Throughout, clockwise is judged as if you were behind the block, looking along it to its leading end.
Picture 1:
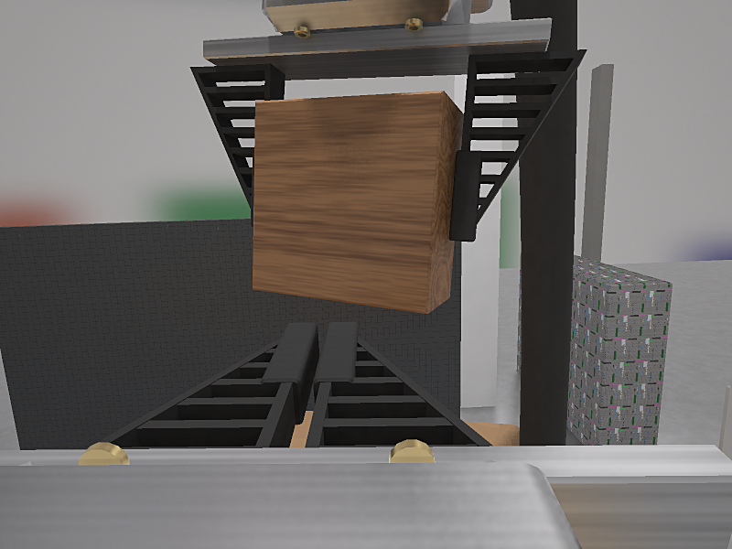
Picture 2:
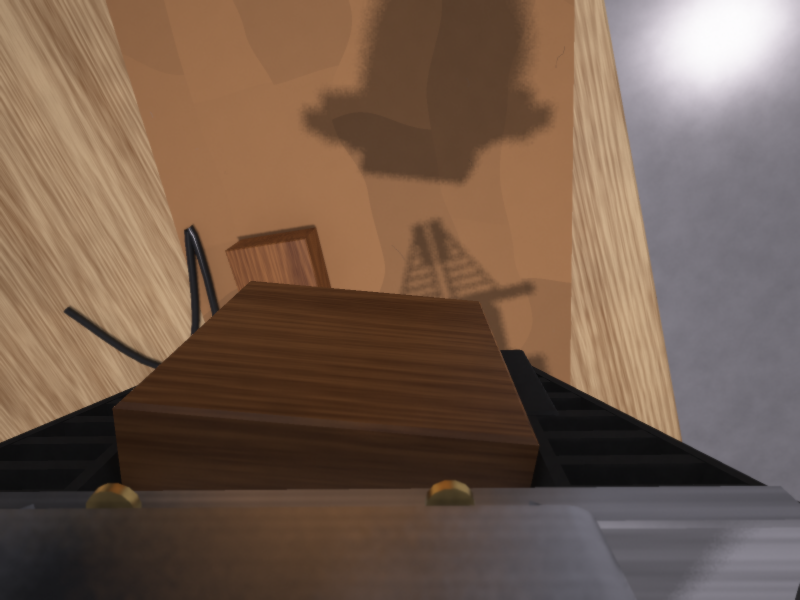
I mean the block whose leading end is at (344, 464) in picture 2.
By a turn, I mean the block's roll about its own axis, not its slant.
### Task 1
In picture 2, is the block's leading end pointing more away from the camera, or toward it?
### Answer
away
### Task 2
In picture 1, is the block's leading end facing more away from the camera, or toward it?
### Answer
toward
